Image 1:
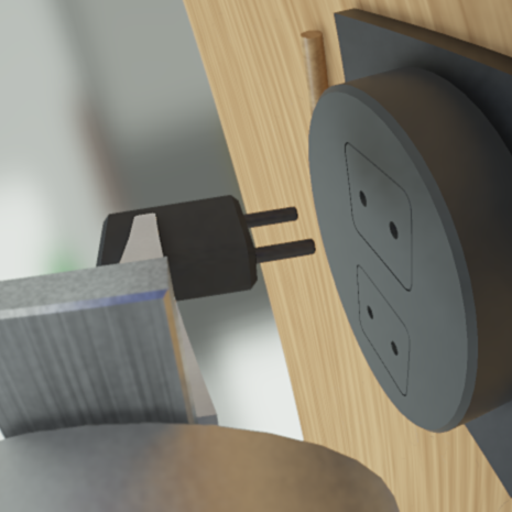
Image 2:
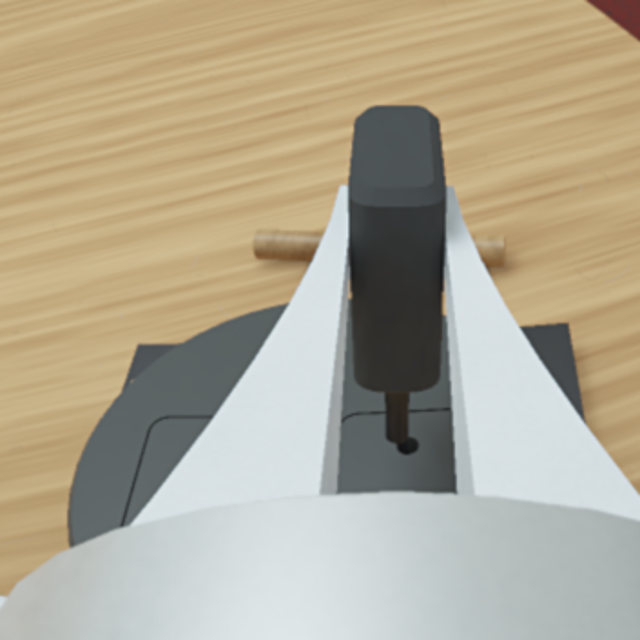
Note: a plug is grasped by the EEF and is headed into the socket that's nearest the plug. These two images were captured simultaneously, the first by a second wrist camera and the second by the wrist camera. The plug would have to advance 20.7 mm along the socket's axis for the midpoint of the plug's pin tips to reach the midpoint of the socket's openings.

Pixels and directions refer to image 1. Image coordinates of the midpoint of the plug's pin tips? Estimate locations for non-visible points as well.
(305, 228)
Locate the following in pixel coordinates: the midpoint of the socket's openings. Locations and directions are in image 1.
(377, 213)
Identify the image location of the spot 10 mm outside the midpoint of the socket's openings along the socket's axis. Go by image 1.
(345, 224)
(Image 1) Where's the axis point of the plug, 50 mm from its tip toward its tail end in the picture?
(126, 256)
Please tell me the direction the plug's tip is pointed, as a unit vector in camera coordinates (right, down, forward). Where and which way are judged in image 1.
[0.98, -0.15, -0.08]
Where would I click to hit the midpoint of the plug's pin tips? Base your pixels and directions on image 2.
(397, 402)
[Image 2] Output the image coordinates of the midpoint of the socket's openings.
(406, 480)
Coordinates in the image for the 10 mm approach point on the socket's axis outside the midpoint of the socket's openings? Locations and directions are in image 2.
(401, 452)
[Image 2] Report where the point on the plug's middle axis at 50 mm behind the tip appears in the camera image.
(397, 178)
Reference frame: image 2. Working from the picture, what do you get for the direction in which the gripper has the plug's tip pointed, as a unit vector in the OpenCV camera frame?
[0.00, 0.89, 0.45]
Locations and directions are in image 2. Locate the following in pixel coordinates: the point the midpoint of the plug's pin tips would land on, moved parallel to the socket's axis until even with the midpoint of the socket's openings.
(407, 465)
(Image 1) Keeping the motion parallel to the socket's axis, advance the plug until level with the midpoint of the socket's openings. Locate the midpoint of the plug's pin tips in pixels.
(371, 206)
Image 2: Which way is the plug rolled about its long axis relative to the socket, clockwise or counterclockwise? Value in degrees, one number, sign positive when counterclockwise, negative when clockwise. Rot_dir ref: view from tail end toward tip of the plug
+2
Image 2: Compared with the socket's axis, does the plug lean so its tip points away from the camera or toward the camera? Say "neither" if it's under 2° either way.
toward
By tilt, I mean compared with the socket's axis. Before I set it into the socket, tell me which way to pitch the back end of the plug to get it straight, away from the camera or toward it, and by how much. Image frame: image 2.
Toward the camera by 5°
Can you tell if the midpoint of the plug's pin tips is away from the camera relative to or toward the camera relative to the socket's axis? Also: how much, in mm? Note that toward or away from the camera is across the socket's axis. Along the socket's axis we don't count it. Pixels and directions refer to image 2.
away, 4 mm
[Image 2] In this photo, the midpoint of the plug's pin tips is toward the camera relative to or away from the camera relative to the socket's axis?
away
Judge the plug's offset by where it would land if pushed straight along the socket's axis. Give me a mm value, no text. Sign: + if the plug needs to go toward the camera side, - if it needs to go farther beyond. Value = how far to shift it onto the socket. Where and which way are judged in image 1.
3
